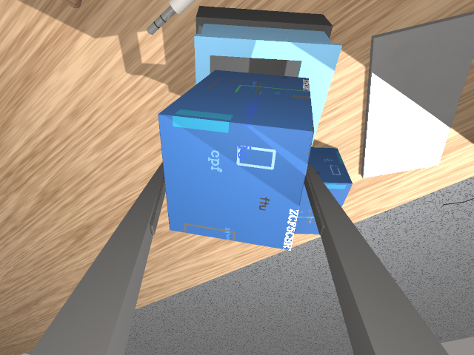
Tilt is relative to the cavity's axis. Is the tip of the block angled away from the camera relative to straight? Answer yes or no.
yes
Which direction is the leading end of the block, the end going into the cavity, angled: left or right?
right
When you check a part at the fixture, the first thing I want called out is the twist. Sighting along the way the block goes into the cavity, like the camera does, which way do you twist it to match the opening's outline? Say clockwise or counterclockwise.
clockwise
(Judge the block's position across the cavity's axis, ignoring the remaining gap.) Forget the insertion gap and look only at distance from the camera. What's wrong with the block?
Too close to the camera.
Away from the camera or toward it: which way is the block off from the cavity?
toward
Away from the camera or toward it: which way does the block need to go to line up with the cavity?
away
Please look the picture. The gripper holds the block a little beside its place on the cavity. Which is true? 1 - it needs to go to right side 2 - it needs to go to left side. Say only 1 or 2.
2
